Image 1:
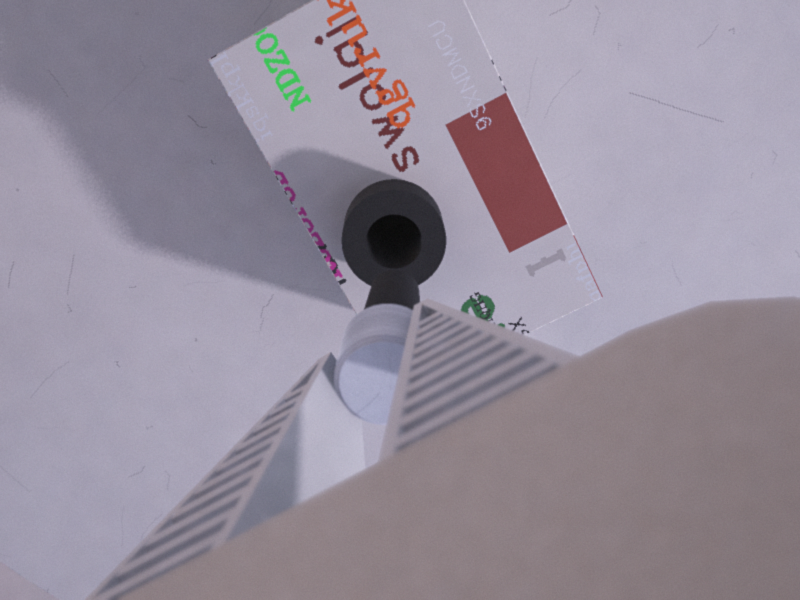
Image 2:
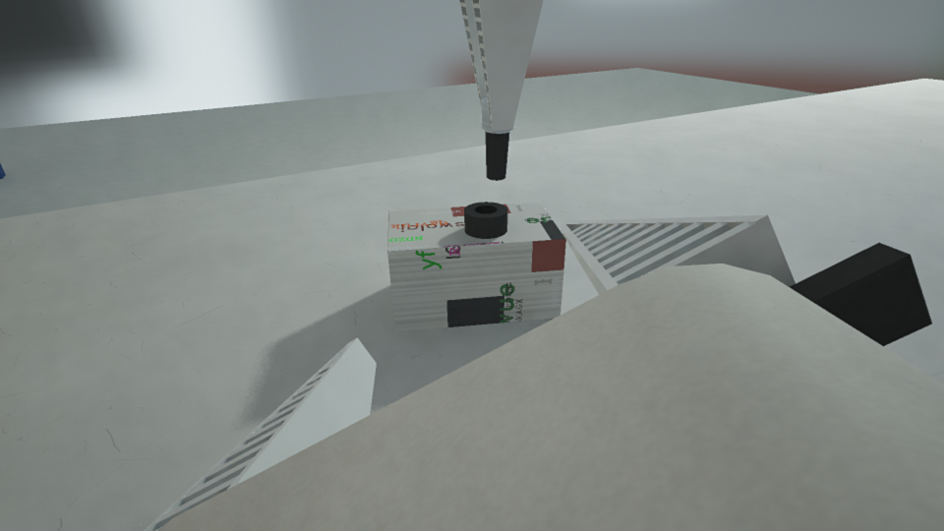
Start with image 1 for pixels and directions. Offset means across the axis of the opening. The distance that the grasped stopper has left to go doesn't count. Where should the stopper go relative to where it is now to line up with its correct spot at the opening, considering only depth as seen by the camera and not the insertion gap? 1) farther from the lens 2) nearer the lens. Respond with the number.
2
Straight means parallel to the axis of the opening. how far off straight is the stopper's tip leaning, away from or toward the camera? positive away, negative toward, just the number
-2.3°
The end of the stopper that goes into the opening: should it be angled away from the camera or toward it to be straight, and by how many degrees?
Away from the camera, 2.3°
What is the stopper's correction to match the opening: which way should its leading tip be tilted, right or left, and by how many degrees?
Left, 2.9 degrees
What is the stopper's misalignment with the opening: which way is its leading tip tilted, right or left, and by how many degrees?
Right, 2.9 degrees
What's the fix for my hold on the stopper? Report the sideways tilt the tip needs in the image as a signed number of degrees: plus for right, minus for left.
-2.9°
